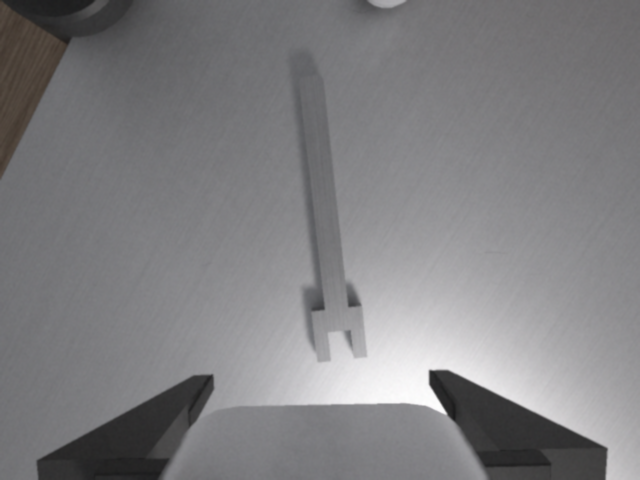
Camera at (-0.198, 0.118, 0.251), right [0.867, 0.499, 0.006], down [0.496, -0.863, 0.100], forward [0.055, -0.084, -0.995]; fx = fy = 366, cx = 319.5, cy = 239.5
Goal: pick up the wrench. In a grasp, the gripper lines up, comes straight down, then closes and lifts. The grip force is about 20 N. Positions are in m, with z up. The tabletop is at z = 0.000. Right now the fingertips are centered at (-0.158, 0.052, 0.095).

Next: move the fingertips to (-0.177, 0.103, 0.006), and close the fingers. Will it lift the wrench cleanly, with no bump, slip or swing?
Yes.
